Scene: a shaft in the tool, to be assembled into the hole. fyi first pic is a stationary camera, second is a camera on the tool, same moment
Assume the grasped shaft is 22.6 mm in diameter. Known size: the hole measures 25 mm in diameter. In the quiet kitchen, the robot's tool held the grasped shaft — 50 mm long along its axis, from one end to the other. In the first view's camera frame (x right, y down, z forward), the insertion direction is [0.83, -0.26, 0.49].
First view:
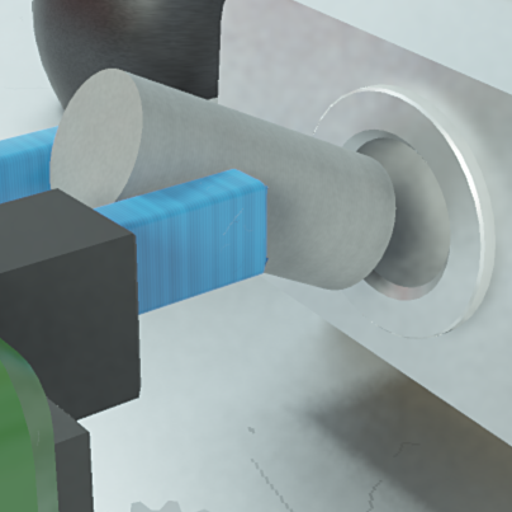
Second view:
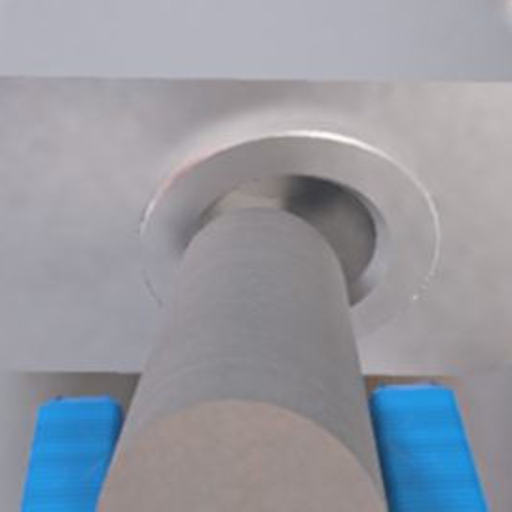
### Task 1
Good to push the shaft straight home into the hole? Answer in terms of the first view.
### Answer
Not yet. Tilt the shaft's tail end 25 deg down in the image and 11 deg farther from the camera, pivoting on its leading end. Move the shaft 1 mm down in the image and 4 mm closer to the camera. Then guide it straight in.
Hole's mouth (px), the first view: [386, 215]
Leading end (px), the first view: [343, 221]
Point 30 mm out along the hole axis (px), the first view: [238, 264]
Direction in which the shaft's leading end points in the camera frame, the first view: [0.80, 0.20, 0.57]
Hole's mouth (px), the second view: [288, 253]
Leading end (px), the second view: [260, 291]
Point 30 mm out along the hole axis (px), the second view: [315, 465]
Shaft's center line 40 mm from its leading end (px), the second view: [246, 470]
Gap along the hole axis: 5 mm
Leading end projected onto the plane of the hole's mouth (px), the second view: [257, 260]
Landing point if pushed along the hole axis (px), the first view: [368, 214]

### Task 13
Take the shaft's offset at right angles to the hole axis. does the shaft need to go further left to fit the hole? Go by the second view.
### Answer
no

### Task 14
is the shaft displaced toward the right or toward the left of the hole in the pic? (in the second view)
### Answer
toward the left
